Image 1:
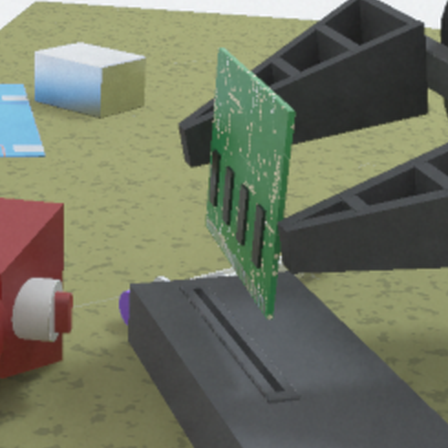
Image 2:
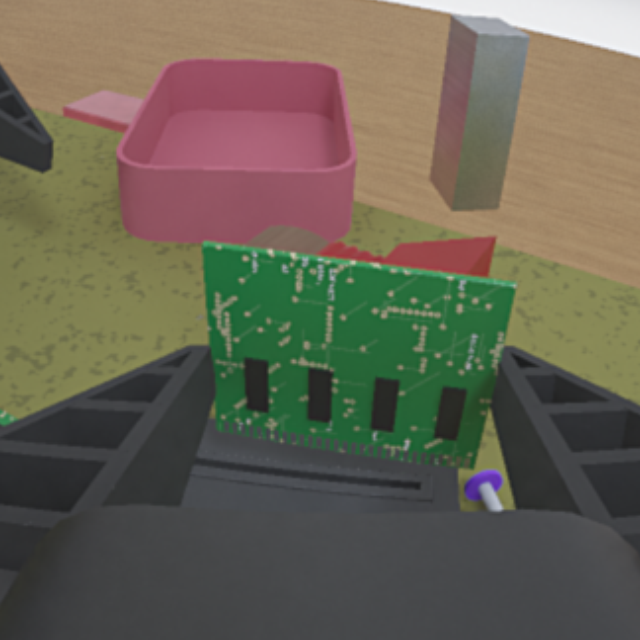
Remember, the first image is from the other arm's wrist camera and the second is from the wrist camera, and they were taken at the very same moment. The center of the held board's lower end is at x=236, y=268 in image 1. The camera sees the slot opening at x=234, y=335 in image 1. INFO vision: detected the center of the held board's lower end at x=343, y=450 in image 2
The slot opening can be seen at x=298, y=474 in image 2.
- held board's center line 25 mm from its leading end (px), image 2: x=349, y=369
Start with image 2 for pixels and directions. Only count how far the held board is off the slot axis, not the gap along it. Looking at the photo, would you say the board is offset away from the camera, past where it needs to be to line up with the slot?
No
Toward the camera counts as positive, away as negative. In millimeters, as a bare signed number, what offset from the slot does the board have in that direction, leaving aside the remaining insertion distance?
3.8
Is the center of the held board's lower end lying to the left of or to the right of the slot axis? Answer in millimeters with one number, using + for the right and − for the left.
10.4
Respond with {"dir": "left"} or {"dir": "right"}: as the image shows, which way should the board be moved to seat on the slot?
{"dir": "left"}
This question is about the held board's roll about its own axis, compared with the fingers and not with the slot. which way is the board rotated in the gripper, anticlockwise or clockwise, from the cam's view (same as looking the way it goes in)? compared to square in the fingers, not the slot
clockwise
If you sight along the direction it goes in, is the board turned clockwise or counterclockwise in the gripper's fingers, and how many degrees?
Clockwise, 8 degrees
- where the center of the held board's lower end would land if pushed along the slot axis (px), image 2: x=340, y=488
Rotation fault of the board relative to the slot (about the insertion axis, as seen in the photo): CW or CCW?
CW
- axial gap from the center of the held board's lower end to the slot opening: 14.2 mm
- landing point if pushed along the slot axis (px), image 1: x=232, y=317
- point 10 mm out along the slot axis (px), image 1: x=237, y=300
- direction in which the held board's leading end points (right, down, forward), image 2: [-0.07, 0.85, 0.52]
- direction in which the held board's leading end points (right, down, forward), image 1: [-0.06, 0.89, 0.45]
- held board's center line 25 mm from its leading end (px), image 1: x=244, y=178
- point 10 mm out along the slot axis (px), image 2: x=299, y=447
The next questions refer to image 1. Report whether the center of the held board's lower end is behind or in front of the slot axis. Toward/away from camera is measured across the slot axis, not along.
behind
